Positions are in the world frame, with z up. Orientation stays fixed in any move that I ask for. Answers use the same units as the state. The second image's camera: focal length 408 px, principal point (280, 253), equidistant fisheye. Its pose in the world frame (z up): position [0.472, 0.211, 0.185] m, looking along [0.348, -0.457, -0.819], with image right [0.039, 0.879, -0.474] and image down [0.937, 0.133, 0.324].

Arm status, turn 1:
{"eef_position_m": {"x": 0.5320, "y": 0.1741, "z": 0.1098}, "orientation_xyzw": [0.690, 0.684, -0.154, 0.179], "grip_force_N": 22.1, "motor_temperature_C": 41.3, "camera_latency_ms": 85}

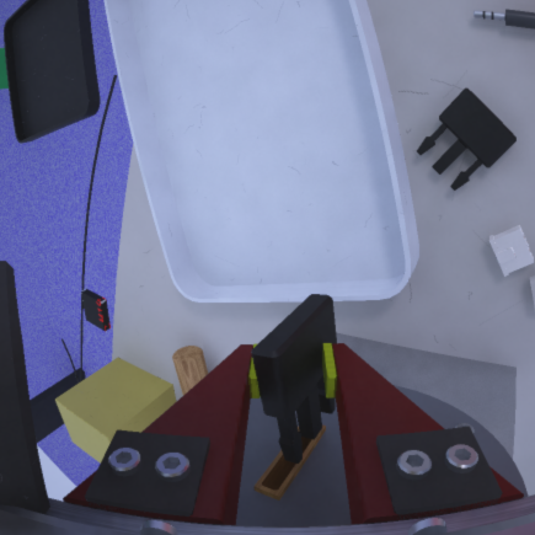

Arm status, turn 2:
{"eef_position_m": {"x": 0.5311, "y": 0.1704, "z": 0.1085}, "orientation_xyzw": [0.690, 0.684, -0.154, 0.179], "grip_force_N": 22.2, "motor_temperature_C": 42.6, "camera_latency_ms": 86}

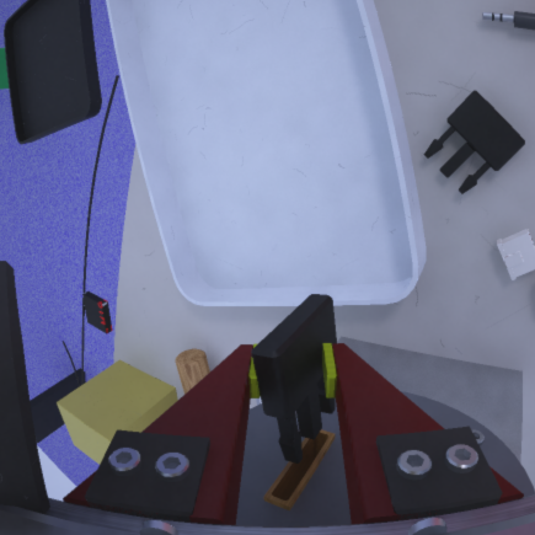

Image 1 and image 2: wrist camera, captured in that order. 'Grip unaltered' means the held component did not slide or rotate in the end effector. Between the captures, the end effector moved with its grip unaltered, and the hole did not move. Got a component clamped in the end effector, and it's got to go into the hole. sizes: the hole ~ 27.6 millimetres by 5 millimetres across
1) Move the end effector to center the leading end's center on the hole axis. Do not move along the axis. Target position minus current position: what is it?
{"x": 0.0000, "y": -0.0002, "z": 0.0057}
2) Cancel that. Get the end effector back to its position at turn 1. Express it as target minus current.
{"x": 0.0009, "y": 0.0037, "z": 0.0013}
